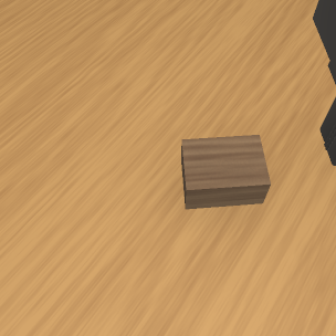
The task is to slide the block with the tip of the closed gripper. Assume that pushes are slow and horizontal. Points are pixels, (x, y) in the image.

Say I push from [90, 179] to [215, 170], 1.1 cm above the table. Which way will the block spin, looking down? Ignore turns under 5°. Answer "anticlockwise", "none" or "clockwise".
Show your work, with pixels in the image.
In the image, it goes mostly right.
The center of mass is at [222, 171].
The push's line passes through the center of mass.
Pushing right, through the center of mass, slides it with almost no turn.
Answer: none
